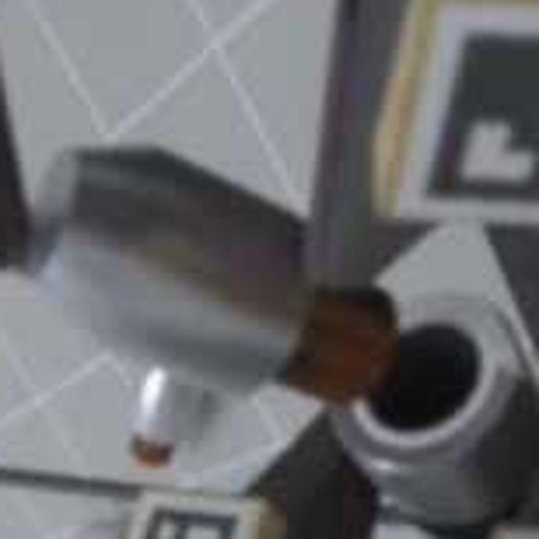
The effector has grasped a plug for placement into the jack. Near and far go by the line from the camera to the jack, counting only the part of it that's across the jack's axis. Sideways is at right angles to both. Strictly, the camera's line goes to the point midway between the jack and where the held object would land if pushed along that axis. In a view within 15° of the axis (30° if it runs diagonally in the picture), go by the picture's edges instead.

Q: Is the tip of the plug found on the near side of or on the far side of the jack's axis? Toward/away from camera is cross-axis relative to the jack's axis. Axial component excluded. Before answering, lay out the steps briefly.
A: Tip at [372, 354], jack at [421, 378]
Gap along the axis ≈ 5.5 mm
Pushed straight in, it lands at [390, 380]
Its miss has a component of 16.5 px to the far side
Scale that way ≈ 7.49 px/mm
Offset = 16.5 / 7.49 = 2.2 mm
So: Far side
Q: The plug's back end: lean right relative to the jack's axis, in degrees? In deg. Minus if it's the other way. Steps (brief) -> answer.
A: Tip at [372, 354]
30 mm back along its center line: [117, 246]
If it were straight, that would be at [244, 166]
The difference has a component of 156.2 px left
At about 11.73 px/mm, that's 156.2 / 11.73 = 13.3 mm
Its back end leans asin(13.3 / 30) = 26° that way, so its tip points right
So: -26
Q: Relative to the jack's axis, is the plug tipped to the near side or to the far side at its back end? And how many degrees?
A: Far side, 15°
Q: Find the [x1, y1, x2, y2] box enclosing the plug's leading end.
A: [346, 312, 400, 396]
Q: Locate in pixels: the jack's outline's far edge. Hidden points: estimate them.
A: [393, 336]
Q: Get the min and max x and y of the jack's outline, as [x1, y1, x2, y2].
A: [362, 321, 482, 435]
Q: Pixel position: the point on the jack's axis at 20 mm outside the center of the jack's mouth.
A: [353, 270]
